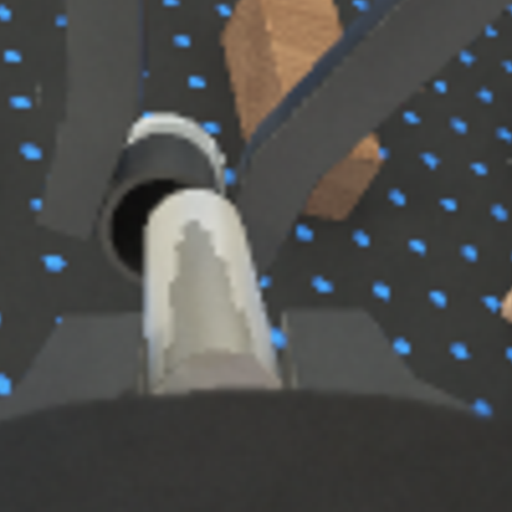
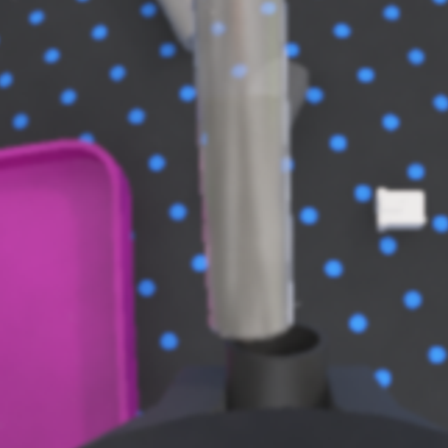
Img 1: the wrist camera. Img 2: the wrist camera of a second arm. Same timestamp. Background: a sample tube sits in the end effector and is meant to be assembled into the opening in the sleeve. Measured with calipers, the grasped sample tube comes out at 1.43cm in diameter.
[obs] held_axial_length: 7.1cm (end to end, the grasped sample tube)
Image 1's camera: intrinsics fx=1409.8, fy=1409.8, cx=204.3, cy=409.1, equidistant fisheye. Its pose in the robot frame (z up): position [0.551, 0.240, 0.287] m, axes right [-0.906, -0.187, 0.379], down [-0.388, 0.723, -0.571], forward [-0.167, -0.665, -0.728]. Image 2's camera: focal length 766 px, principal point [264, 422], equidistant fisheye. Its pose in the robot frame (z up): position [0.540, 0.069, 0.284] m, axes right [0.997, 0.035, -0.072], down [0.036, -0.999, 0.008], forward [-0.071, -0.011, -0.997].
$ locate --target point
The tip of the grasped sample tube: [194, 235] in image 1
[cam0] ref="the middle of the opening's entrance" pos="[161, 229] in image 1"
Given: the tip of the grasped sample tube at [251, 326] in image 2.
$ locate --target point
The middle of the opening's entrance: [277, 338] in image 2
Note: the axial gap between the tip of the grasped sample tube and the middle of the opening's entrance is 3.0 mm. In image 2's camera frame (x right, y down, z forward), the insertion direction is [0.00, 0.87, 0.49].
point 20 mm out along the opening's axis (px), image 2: [277, 230]
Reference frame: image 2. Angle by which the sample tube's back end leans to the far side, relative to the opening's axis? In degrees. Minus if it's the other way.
1
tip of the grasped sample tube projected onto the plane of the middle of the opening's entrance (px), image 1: [194, 230]
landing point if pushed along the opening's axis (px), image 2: [251, 342]
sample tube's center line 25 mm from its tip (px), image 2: [245, 185]
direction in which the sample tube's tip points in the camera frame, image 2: [0.03, 0.88, 0.48]
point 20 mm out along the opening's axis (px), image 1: [160, 264]
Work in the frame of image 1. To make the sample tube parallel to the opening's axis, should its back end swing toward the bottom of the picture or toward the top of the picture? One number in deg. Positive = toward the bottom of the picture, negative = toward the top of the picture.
-1
